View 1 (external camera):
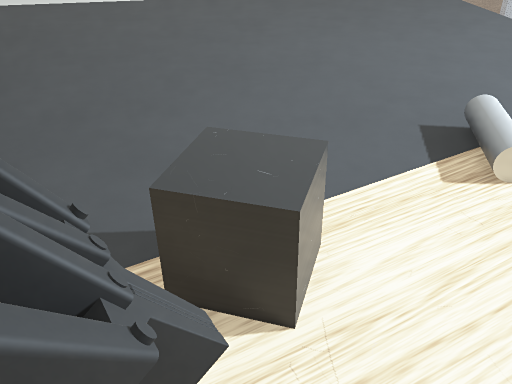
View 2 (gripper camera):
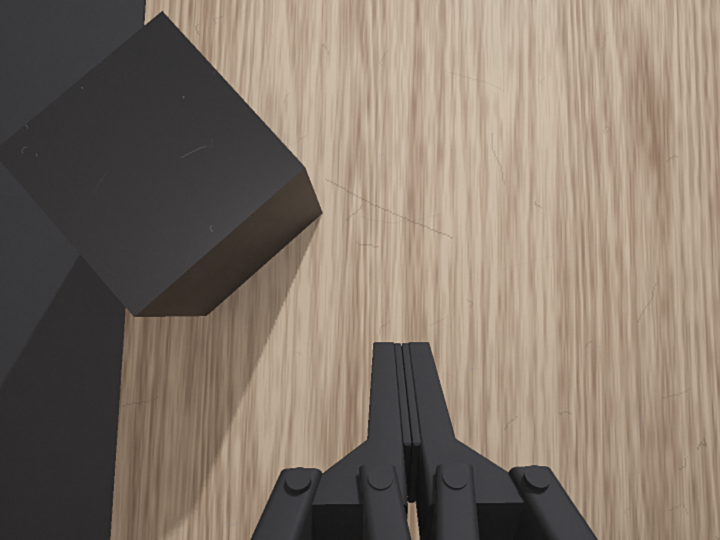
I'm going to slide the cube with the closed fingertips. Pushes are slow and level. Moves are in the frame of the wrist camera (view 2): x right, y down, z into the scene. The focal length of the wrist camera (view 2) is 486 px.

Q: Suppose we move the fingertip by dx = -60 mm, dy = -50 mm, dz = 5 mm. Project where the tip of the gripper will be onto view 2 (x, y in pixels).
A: (183, 187)

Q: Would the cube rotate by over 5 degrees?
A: No

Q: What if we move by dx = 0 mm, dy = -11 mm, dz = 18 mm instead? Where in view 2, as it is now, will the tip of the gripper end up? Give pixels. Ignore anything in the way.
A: (394, 322)

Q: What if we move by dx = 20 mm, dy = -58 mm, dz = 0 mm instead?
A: (473, 155)
